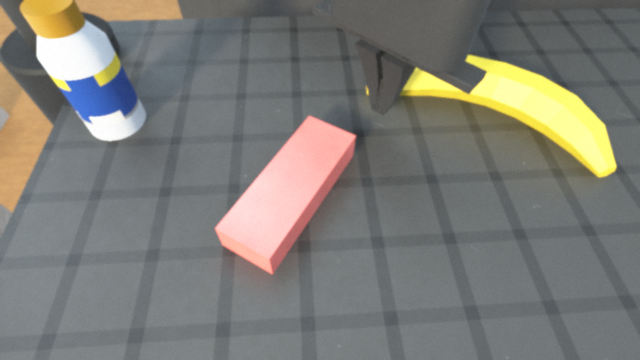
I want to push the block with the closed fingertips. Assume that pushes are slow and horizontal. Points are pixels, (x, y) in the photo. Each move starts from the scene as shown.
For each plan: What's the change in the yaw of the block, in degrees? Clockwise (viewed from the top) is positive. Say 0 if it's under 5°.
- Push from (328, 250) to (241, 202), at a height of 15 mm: 41
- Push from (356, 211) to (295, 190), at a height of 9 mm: 0
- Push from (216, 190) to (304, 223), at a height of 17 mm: -43
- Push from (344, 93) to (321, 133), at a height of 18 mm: 0
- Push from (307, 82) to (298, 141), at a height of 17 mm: 10
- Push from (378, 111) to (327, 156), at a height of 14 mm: 0
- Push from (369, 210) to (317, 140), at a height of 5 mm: -31
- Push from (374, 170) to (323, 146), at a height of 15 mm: -21
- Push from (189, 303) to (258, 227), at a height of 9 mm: 0
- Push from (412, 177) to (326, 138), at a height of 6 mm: -25
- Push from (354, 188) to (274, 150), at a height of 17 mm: -46
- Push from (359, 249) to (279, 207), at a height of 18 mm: 20
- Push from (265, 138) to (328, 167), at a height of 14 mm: 36
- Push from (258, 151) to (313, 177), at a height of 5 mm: 33
